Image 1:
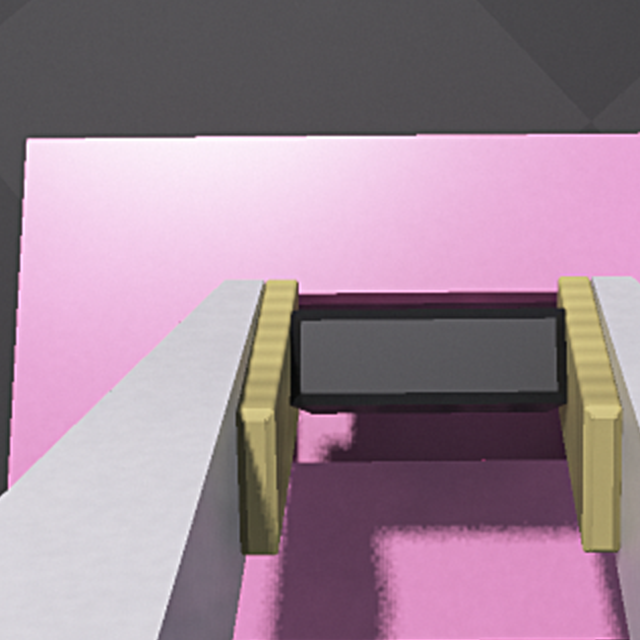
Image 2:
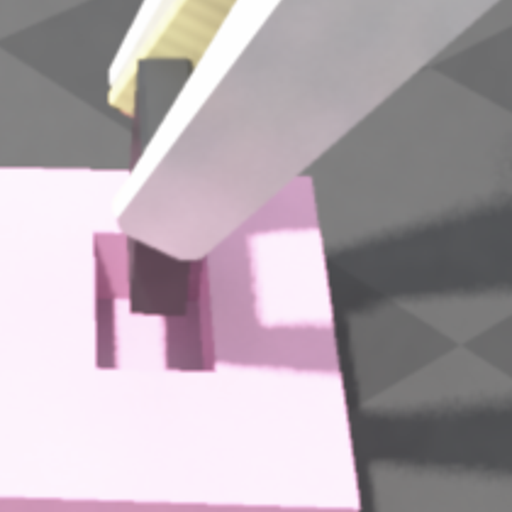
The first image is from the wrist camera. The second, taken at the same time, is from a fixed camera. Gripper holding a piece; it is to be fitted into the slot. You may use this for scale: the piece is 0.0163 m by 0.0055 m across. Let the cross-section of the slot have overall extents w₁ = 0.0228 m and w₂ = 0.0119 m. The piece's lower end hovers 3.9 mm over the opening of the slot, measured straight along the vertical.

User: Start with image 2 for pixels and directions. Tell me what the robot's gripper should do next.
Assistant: It's lined up and straight, so guide it straight in.
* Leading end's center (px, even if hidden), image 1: (428, 372)
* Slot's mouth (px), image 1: (428, 375)
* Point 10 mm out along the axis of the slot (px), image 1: (428, 368)
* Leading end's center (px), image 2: (154, 269)
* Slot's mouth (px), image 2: (152, 299)
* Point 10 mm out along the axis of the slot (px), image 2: (158, 220)
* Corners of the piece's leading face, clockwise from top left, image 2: (132, 224), (172, 225), (178, 316), (135, 315)
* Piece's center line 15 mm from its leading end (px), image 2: (164, 147)
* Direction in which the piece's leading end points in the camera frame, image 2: [0.01, 0.78, 0.63]
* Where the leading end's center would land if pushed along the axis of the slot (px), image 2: (152, 299)
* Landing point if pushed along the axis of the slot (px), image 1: (428, 375)
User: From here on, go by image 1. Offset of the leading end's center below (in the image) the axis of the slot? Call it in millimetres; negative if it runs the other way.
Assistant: 0.0
